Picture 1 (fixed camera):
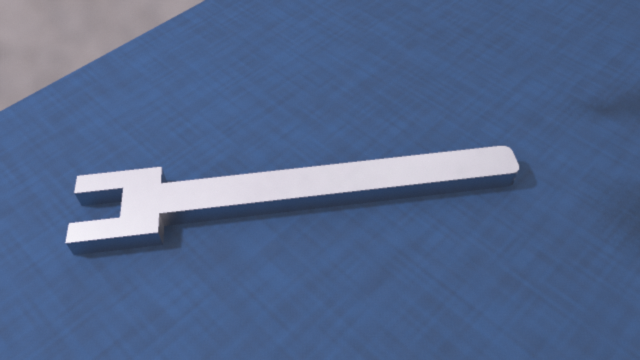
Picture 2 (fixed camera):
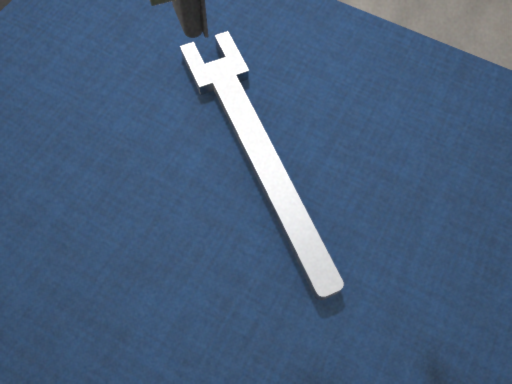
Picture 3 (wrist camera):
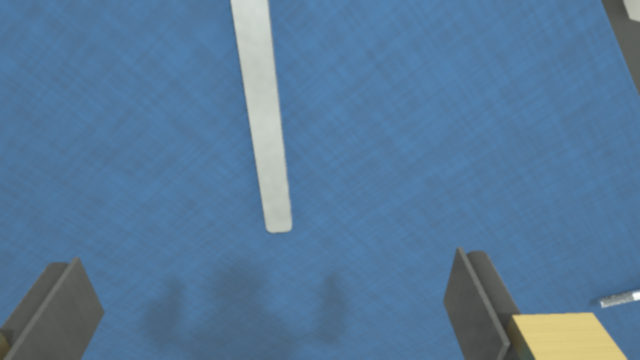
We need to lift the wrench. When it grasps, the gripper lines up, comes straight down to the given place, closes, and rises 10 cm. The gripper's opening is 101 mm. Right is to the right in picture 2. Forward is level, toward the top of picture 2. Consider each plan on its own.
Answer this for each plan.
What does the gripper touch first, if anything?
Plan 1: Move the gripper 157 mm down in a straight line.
The table
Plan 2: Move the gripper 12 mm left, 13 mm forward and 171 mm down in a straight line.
The table
